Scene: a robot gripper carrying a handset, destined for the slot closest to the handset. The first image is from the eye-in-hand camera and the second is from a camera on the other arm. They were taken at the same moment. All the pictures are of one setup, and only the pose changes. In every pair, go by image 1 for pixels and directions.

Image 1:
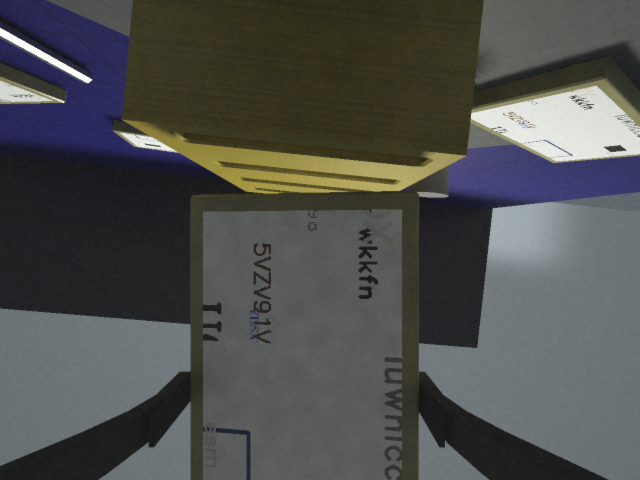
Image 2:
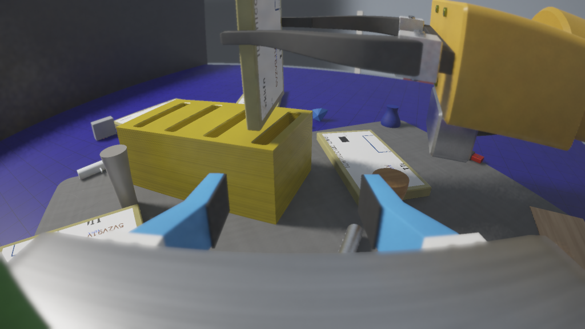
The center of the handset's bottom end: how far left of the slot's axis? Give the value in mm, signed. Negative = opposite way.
-1.0

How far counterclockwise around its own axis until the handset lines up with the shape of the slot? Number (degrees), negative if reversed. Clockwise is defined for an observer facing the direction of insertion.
-9

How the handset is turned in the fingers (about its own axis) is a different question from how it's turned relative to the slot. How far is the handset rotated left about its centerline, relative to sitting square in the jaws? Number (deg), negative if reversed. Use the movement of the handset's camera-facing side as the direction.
9

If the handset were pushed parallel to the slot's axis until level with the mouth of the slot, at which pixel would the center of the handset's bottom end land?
[305, 156]

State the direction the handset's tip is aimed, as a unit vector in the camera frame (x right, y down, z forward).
[0.00, -1.00, 0.00]

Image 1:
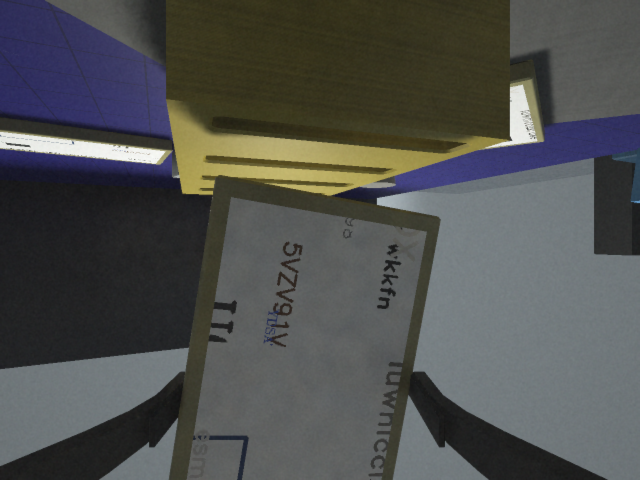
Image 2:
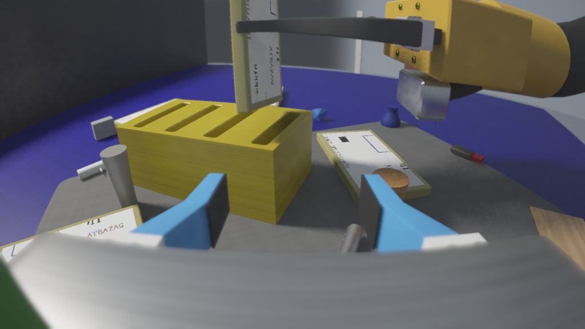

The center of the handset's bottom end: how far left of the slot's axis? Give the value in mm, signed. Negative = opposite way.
4.2

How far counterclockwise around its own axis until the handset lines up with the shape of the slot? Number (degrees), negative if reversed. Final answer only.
-4

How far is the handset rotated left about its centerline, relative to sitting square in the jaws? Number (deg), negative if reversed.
-15

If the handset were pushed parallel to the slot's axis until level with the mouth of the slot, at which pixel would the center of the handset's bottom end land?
[334, 149]

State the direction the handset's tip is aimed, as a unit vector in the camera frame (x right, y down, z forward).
[0.17, -0.98, -0.05]

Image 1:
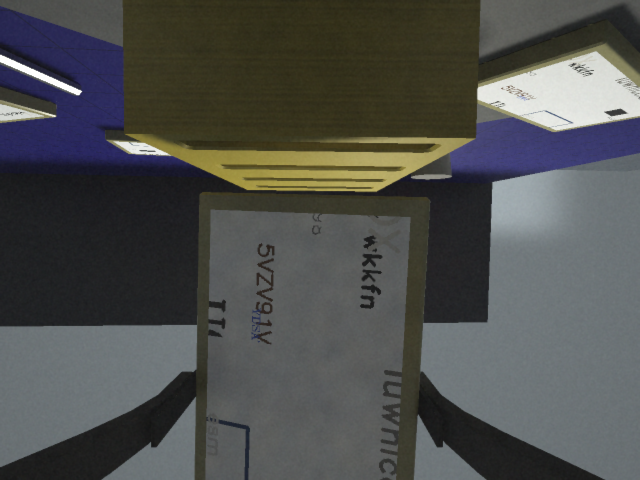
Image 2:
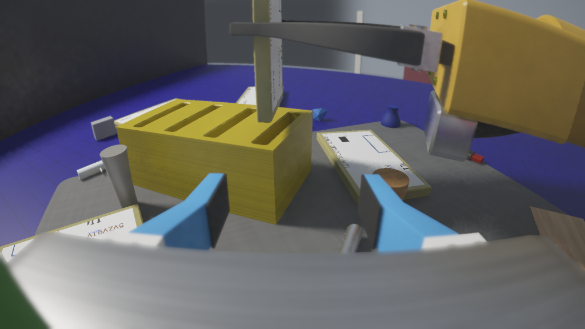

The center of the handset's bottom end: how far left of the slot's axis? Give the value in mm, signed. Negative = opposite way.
-0.3

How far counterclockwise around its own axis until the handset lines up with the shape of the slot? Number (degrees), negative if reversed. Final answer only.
-16

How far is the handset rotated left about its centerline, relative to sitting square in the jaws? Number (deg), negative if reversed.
16

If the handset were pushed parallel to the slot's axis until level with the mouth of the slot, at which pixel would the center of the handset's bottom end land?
[309, 151]

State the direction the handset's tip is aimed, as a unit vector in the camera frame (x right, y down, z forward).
[0.04, -1.00, -0.06]
